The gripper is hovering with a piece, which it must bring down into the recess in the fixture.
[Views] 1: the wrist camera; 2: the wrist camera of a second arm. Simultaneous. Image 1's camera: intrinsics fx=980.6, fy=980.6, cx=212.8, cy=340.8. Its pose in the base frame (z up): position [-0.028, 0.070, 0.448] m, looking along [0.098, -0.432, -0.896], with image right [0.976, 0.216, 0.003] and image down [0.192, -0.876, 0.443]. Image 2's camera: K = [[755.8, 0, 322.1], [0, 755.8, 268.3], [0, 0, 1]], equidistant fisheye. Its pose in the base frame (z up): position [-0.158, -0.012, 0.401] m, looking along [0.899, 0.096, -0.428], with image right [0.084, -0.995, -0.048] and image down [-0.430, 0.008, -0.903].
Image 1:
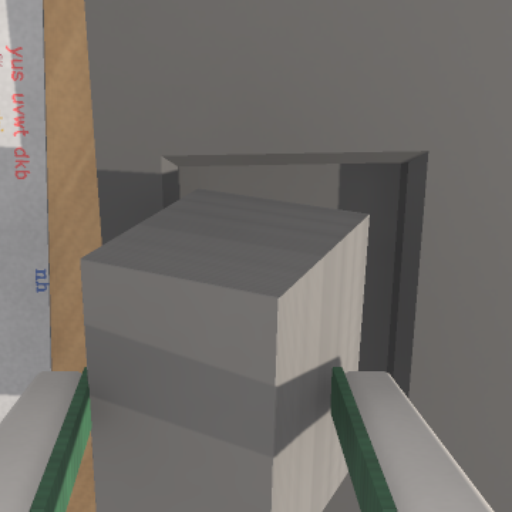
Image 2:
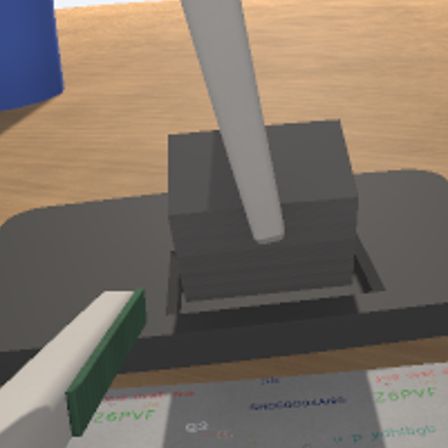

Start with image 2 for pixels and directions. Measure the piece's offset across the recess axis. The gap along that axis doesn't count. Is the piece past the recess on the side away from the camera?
No
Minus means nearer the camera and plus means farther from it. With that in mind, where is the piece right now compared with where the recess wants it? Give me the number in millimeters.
-2 mm
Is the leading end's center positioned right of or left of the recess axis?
left
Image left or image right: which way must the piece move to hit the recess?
Image right
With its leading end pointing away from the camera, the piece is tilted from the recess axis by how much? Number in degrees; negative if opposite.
+26
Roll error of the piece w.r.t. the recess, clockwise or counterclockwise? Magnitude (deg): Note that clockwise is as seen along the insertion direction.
1° clockwise
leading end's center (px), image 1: (276, 331)
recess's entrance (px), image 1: (291, 321)
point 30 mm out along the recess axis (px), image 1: (312, 439)
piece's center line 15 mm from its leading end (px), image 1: (227, 380)
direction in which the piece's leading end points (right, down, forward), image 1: [0.44, -0.40, 0.80]
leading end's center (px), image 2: (264, 253)
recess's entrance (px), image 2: (269, 269)
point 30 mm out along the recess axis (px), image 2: (259, 142)
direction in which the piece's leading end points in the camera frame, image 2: [-0.02, 0.62, 0.78]
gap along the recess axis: 5 mm
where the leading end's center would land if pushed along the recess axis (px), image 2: (266, 274)
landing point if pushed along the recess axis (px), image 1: (274, 315)
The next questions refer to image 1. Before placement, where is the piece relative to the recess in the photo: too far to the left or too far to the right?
It's too far to the left.
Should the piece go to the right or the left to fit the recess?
It should go to the right.
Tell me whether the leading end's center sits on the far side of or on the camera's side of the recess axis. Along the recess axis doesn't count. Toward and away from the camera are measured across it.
camera's side
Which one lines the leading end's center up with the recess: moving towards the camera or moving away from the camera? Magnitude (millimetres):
1 mm away
